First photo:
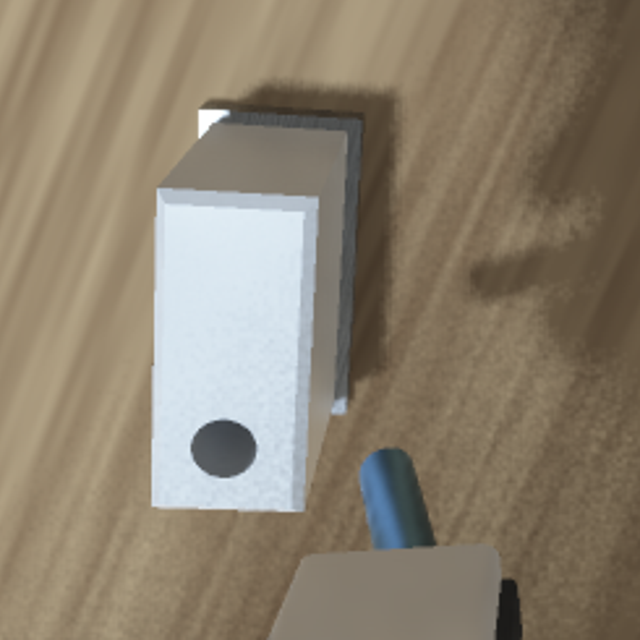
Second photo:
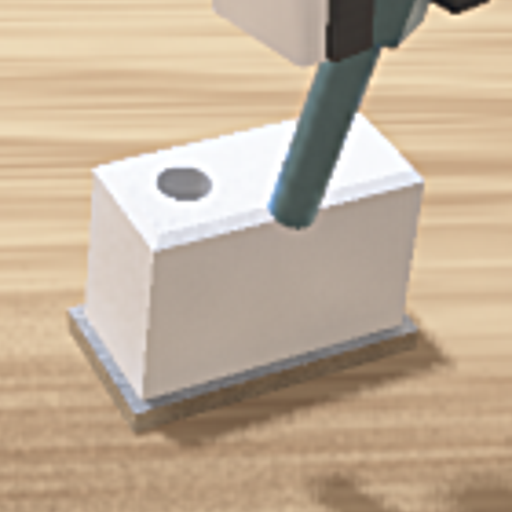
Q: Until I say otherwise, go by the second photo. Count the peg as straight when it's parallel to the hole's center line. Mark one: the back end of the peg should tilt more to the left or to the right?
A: left

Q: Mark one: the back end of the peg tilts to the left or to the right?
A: right

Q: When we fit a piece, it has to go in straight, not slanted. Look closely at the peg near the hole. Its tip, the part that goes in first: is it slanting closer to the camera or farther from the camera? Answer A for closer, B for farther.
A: B

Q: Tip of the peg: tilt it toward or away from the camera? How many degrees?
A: Toward, 10°

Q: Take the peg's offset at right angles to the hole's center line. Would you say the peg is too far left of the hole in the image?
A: No

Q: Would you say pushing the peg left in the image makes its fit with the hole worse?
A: No

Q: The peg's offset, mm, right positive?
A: 16.3 mm

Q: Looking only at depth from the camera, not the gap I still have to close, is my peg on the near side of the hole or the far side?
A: It's on the near side.

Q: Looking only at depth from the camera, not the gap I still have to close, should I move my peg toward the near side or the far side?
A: Toward the far side.
